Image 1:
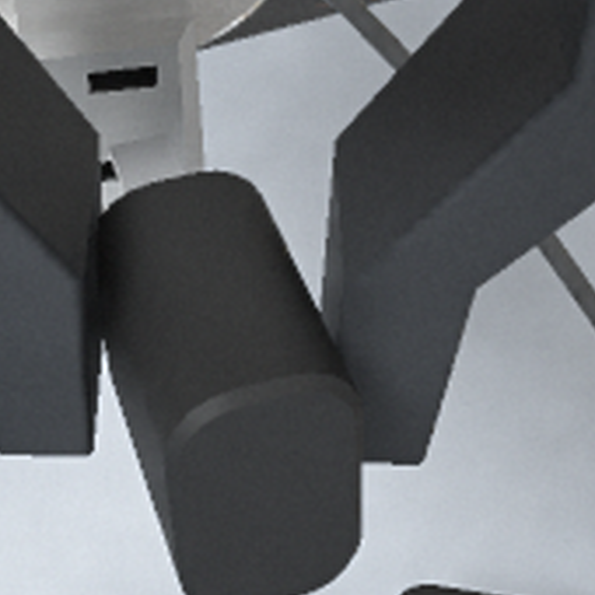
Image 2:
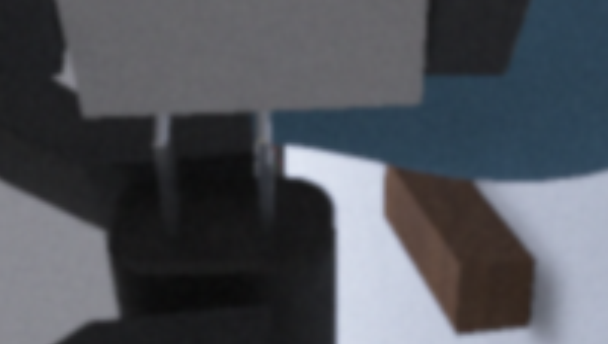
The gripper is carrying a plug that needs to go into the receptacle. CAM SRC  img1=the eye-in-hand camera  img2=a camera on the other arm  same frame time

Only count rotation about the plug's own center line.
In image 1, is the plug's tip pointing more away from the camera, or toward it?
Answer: Away
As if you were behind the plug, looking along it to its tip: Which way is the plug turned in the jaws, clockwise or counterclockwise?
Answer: Counterclockwise
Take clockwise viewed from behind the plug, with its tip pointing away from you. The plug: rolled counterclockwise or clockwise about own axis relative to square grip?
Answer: Counterclockwise
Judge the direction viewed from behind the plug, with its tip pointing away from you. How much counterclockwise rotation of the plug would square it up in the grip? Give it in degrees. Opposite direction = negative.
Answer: -5.0
